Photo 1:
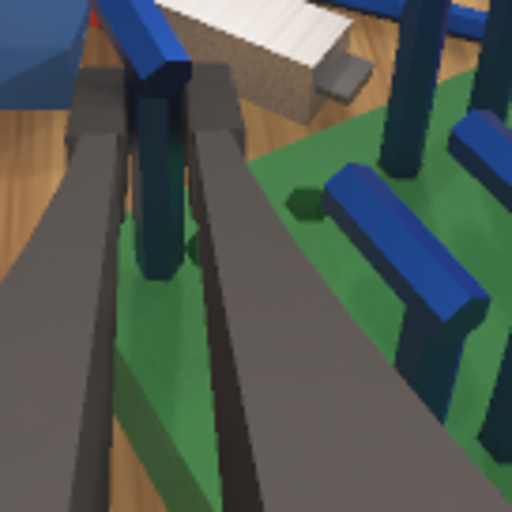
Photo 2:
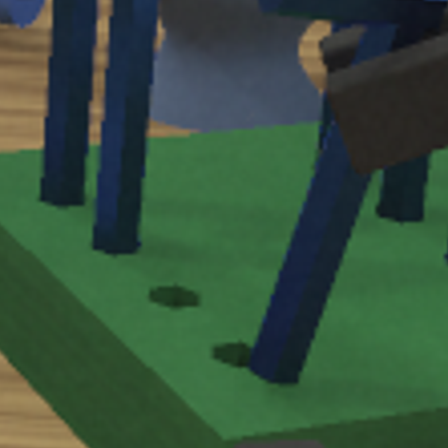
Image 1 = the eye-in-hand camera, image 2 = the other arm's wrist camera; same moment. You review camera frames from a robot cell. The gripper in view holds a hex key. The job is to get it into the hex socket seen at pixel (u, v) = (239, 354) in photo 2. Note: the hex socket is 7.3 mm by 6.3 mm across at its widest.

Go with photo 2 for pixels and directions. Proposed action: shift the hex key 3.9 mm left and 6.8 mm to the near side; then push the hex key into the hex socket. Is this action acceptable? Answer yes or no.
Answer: No. That move goes the wrong way. Swing the hex key's upper end 12 degrees left, pivoting on its leading end. Twist it 3 degrees counterclockwise, as seen from its upper end. Move the hex key 3.9 mm left and 6.8 mm to the far side. Then guide it straight in.
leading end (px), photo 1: [159, 263]
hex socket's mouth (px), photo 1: [208, 248]
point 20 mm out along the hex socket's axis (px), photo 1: [212, 146]
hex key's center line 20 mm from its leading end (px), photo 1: [157, 184]
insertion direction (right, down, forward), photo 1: [-0.02, 0.81, 0.58]
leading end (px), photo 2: [272, 373]
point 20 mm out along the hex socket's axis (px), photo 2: [256, 195]
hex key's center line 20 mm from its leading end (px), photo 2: [327, 216]
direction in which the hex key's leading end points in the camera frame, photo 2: [-0.23, 0.88, 0.42]
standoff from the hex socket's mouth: 1.4 mm
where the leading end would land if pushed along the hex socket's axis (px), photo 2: [271, 384]
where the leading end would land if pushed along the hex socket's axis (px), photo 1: [159, 269]
